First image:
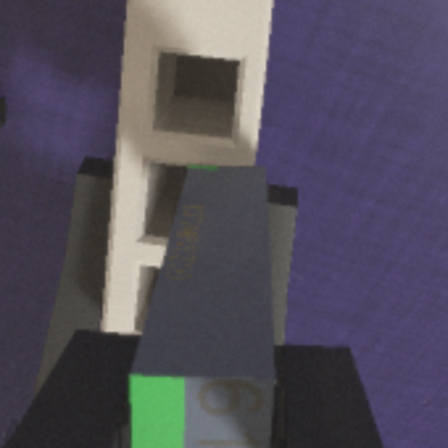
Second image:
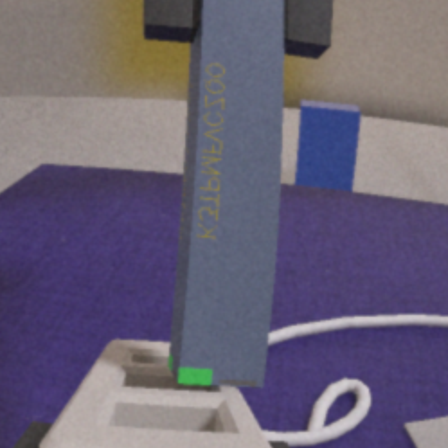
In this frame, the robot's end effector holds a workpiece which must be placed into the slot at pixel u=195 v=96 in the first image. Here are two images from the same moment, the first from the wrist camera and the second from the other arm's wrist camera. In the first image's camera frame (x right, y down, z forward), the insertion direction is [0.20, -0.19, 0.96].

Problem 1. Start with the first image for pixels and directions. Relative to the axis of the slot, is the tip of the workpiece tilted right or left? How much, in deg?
left, 1°
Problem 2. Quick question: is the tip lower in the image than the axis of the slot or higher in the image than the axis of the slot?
lower
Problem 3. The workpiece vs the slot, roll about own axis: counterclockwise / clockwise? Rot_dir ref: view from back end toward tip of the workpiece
counterclockwise
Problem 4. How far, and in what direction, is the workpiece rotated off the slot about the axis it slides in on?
6 degrees counterclockwise
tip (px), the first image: (227, 201)
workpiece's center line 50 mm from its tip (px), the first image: (216, 301)
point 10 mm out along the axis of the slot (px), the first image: (190, 106)
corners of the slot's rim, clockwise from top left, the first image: (158, 52), (239, 61), (231, 140), (151, 131)
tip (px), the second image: (212, 376)
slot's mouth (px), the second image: (166, 356)
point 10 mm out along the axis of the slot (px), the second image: (169, 315)
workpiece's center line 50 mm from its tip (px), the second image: (231, 127)
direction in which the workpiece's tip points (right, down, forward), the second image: [-0.08, 1.00, 0.02]
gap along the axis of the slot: 0 mm
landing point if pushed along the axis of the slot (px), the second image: (212, 378)
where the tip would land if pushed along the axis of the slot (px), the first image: (227, 201)
